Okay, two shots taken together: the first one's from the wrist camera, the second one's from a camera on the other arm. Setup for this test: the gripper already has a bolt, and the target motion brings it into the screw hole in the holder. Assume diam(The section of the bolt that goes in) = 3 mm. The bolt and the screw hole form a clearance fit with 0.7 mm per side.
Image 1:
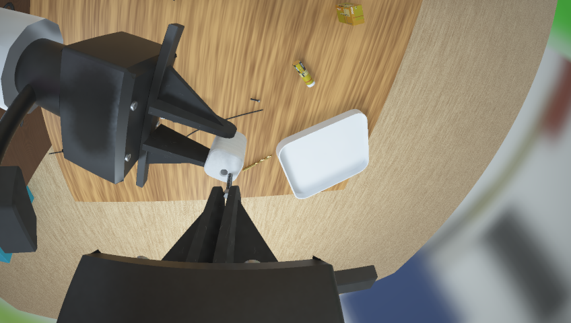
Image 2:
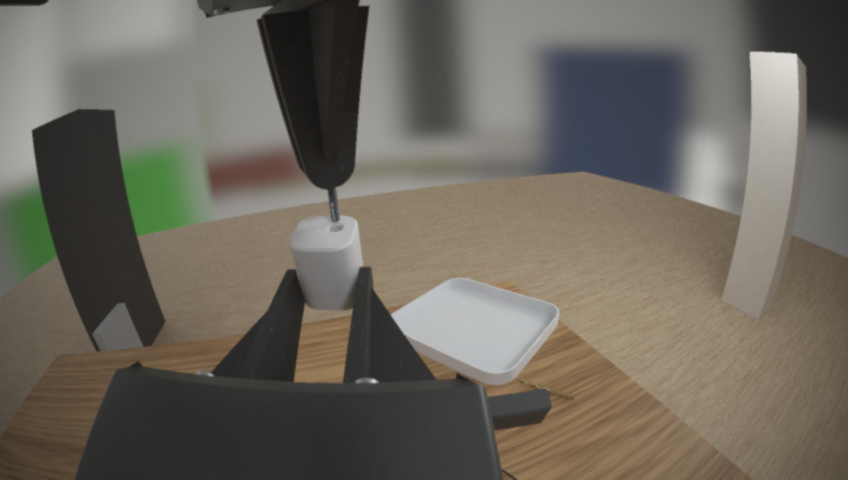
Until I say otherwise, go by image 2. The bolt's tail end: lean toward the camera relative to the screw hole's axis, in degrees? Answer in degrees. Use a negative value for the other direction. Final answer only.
-3
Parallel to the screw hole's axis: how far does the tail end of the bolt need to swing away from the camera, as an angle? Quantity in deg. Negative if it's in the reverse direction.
-3
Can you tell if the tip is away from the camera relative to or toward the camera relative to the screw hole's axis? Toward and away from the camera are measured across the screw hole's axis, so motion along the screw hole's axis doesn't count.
Away
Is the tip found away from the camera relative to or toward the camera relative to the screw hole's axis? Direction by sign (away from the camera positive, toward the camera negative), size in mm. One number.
3.7
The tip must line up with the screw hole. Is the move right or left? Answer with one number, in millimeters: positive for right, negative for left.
-0.5
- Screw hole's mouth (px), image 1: (224, 172)
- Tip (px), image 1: (230, 174)
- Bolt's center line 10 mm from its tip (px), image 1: (229, 187)
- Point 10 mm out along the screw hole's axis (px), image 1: (221, 184)
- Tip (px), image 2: (335, 220)
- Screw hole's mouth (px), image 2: (335, 227)
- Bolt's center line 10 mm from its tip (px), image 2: (332, 192)
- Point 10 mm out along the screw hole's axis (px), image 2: (331, 199)
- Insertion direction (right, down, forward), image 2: [0.00, 0.82, 0.57]
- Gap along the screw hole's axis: 0.2 mm
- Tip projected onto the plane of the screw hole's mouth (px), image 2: (336, 221)
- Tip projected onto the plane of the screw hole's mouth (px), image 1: (230, 174)
